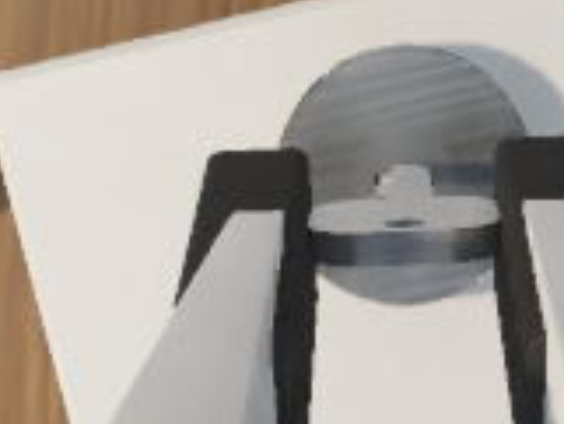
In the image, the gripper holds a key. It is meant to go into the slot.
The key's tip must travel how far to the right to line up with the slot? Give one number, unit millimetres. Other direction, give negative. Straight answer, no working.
0.3
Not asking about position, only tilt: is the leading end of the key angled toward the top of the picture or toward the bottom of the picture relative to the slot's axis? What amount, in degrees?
up, 1°
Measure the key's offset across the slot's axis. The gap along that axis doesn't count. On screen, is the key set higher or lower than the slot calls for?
higher
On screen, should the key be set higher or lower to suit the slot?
lower
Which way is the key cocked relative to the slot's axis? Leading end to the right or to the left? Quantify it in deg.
0°
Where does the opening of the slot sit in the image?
(403, 180)
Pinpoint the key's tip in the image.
(401, 173)
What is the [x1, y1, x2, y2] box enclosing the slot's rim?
[374, 163, 433, 196]
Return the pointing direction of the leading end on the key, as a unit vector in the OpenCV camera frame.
[0.08, -0.27, 0.96]
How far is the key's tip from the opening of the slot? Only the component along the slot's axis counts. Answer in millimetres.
Hard to tell from nearly end-on: roughly 0 to 19 mm. A look from the side would settle it.
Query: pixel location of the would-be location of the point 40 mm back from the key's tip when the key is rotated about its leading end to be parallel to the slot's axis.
(406, 229)
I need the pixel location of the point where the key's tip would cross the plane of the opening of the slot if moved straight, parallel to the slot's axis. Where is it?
(401, 172)
